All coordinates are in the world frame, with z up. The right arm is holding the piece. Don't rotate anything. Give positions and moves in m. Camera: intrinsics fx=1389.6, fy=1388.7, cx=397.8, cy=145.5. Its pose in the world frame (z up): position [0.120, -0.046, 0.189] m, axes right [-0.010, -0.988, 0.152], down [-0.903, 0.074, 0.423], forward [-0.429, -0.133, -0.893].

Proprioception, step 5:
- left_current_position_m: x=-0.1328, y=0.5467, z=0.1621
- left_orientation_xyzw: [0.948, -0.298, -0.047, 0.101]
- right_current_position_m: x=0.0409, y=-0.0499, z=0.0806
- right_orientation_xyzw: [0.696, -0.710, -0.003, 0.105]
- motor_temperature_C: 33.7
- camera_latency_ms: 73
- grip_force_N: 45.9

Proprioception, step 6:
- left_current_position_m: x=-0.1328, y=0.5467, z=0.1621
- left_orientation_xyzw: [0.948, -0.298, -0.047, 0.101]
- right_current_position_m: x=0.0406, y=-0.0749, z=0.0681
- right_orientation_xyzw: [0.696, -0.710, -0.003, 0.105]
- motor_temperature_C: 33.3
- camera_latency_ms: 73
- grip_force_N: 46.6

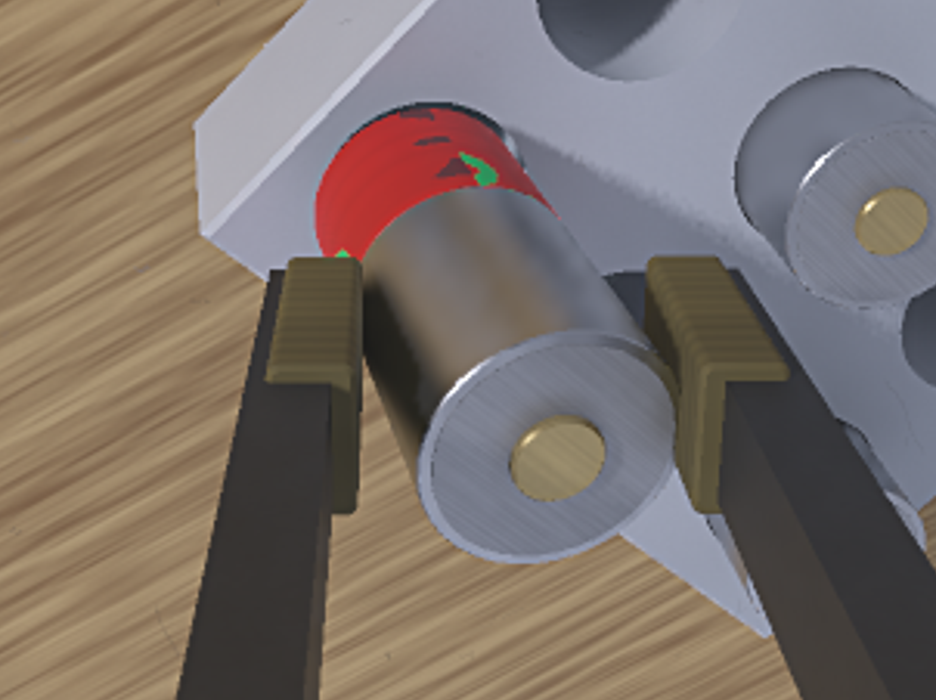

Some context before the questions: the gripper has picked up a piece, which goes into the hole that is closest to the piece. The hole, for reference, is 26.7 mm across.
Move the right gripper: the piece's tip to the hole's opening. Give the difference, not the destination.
x=-0.0021, y=-0.0019, z=-0.0054
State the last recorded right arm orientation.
[0.696, -0.710, -0.003, 0.105]
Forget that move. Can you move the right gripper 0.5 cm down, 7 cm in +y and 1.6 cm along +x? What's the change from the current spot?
x=0.0160, y=0.0700, z=-0.0050
